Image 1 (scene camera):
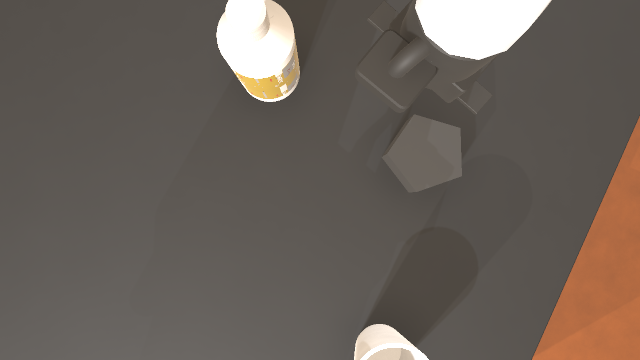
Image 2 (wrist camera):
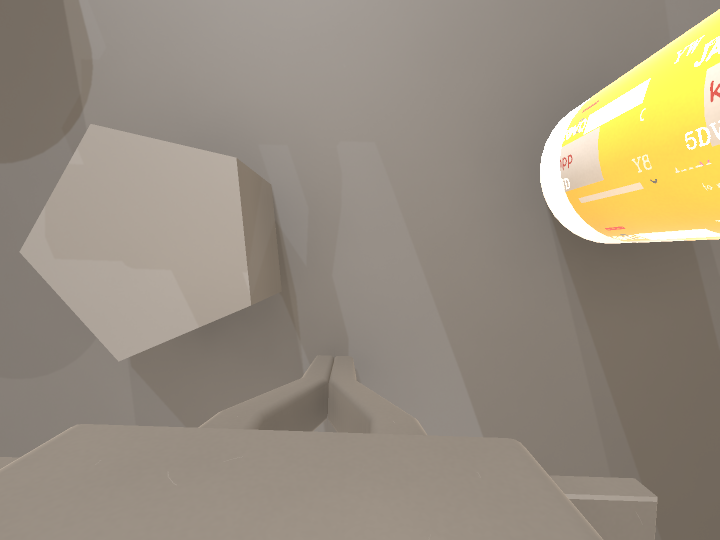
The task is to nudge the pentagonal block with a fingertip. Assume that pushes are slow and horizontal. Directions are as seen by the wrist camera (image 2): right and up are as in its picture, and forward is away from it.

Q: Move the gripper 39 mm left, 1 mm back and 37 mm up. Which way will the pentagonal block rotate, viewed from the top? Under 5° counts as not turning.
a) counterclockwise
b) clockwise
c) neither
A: c
